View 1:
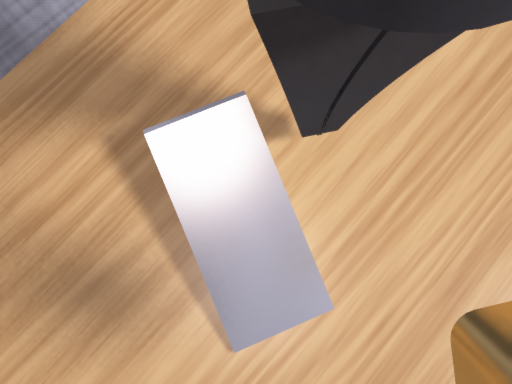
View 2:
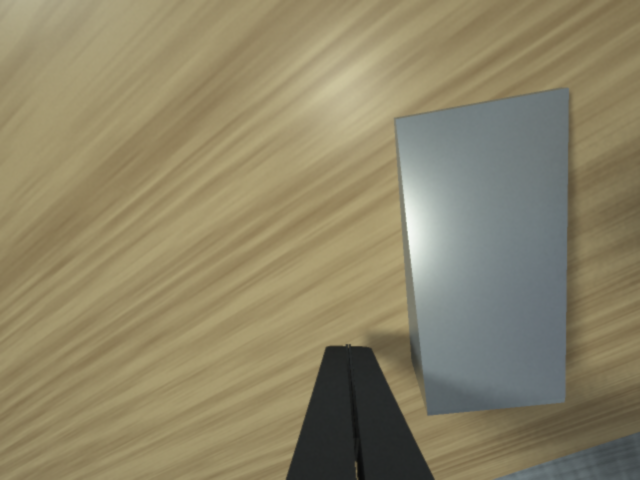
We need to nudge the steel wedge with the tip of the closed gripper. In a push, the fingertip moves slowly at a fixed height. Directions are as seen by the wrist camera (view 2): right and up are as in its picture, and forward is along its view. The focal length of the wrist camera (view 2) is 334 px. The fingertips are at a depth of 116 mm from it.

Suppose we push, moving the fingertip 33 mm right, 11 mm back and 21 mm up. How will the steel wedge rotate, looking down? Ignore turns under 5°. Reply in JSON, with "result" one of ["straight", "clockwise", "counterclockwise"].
{"result": "clockwise"}
